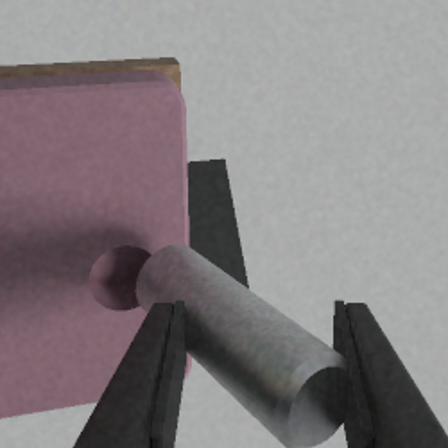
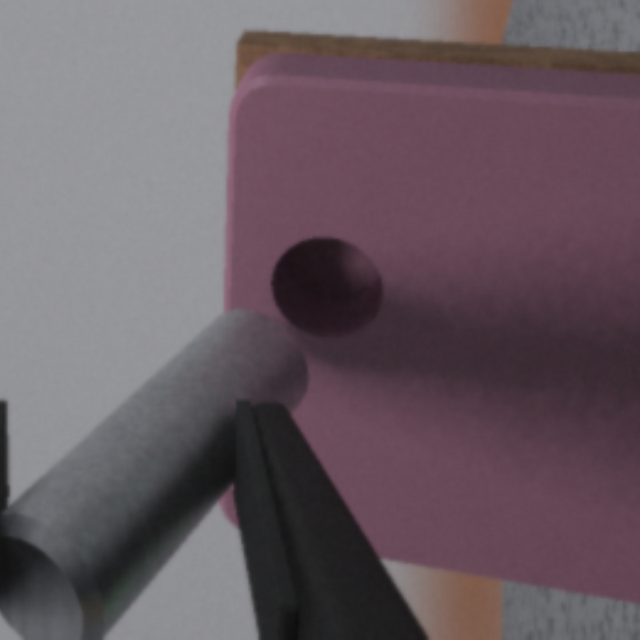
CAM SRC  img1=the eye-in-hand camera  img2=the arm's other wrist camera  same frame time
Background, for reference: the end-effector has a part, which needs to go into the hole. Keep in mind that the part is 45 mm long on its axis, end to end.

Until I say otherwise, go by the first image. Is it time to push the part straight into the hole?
No. Tilt the part's tail end 20° left, pivoting on its tip. Shift the part 8 mm left and 4 mm away from the camera. Then push it straight in.
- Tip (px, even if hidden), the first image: (166, 277)
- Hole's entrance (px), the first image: (124, 278)
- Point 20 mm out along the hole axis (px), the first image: (134, 334)
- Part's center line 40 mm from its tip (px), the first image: (298, 387)
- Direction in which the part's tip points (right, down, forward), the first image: [-0.56, -0.14, 0.81]
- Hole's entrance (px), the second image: (326, 288)
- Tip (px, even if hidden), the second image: (260, 357)
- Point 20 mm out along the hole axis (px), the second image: (315, 370)
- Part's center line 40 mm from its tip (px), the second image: (65, 560)
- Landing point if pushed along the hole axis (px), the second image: (270, 315)
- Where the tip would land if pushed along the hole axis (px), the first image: (159, 252)
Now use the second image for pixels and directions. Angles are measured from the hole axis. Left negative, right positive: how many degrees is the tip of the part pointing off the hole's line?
19°
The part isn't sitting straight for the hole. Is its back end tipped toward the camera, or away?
Away
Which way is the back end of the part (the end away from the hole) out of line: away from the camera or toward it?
Away from the camera
